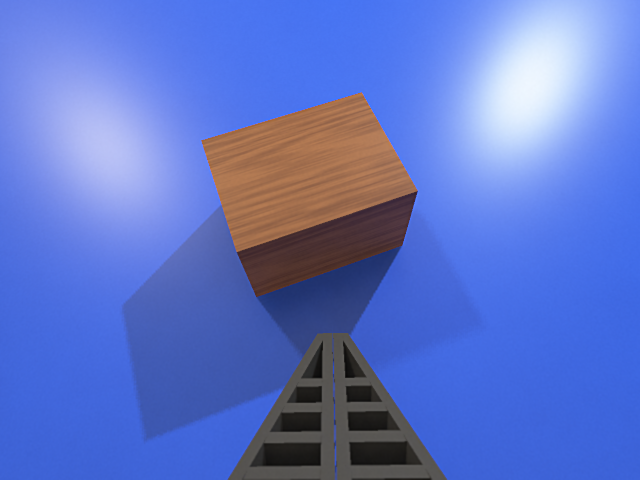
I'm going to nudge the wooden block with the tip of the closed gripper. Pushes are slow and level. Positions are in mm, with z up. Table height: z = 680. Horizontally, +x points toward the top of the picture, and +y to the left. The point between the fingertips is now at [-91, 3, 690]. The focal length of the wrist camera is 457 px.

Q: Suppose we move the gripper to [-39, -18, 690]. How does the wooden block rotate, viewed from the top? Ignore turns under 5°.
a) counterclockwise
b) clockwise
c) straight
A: a

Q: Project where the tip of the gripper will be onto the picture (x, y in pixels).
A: [401, 179]

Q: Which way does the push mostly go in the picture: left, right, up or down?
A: up

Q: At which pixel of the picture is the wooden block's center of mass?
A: [308, 196]
